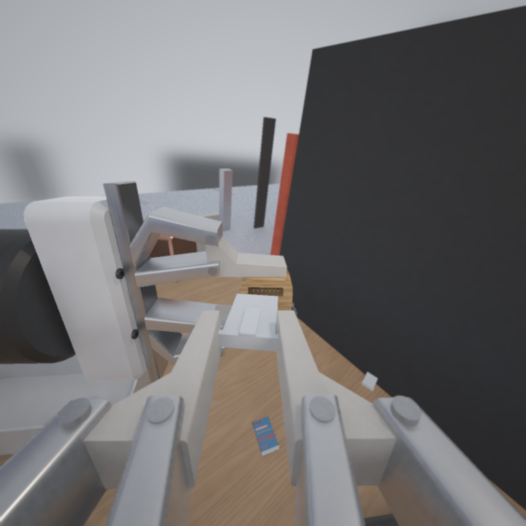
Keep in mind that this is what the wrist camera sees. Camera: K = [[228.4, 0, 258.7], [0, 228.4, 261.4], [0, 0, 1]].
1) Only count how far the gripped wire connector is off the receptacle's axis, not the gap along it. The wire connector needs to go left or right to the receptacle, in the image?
Right

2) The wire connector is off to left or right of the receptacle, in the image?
Left

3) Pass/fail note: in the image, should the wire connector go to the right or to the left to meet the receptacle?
To the right

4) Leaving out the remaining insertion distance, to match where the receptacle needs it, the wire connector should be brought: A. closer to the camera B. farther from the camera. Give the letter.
B

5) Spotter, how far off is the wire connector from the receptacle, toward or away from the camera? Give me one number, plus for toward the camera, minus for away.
+5.8 mm

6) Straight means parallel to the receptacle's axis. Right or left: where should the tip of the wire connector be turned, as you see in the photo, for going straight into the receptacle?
left

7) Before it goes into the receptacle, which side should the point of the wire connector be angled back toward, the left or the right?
It should be angled back toward the left.
